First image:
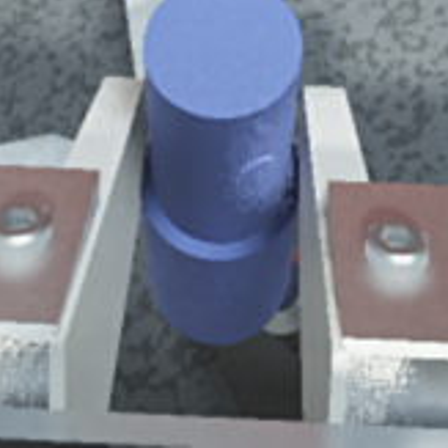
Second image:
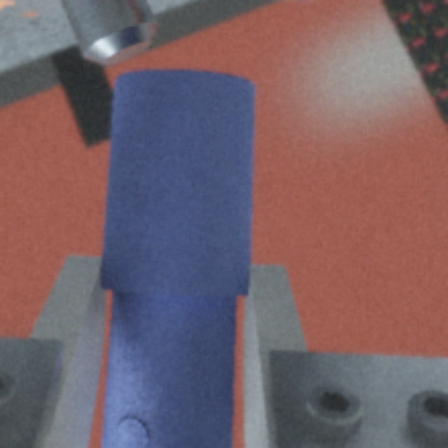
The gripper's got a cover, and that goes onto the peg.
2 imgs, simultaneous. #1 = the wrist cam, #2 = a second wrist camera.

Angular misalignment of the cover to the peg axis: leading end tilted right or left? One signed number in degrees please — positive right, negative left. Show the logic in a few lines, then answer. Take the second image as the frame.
Leading end at [185, 81]
30 mm back along its center line: [172, 341]
If it were straight, that would be at [288, 318]
The difference has a component of 116.6 px left
At about 8.76 px/mm, that's 116.6 / 8.76 = 13.3 mm
Its rear end leans asin(13.3 / 30) = 26° that way, so its leading end points right
Final answer: +26

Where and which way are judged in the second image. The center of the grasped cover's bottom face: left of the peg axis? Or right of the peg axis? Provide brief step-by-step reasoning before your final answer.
Leading end at [185, 81], peg at [126, 53]
Gap along the axis ≈ 6.2 mm
Pushed straight on, it lands at [165, 37]
Its miss has a component of 42.5 px right
Scale that way ≈ 7.94 px/mm
Offset = 42.5 / 7.94 = 5.4 mm
Final answer: right

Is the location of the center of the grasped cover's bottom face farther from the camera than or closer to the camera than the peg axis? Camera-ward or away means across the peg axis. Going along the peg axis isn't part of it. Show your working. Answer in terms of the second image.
The second image: leading end at [185, 81], peg at [126, 53]
The first image: leading end at [219, 266], peg at [279, 283]
Let g be the gap along the axis, d the offset away from the second image's camera, and s the offset to the right in the second image
s ≈ 5.4 mm
In the second image it looks 6.1 mm out along the axis: 0.98 g + 0.21 d - 0.01 s = 6.1
In the first image it looks 3.2 mm across the axis (down is positive): -0.72 d + 0.7 s = 3.2
Solving: g = 6.1 mm, d = 0.8 mm
Final answer: farther
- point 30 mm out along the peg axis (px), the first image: [167, 179]
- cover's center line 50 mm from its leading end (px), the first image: [222, 44]
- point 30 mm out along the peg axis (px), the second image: [224, 286]
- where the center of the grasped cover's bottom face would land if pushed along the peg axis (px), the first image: [240, 285]
